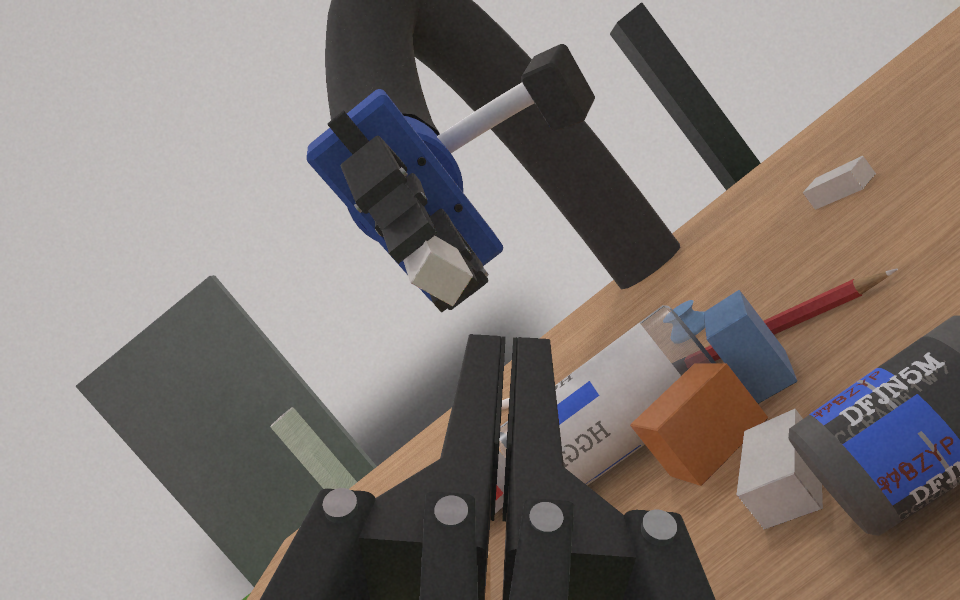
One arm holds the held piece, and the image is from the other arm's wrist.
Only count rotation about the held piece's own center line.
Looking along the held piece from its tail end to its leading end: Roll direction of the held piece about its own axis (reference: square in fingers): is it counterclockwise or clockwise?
Clockwise

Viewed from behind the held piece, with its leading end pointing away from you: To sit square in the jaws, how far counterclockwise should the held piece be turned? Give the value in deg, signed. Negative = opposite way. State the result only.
19

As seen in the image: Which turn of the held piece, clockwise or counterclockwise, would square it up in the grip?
Clockwise

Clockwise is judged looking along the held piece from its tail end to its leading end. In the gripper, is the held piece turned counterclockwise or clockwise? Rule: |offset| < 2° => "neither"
Clockwise
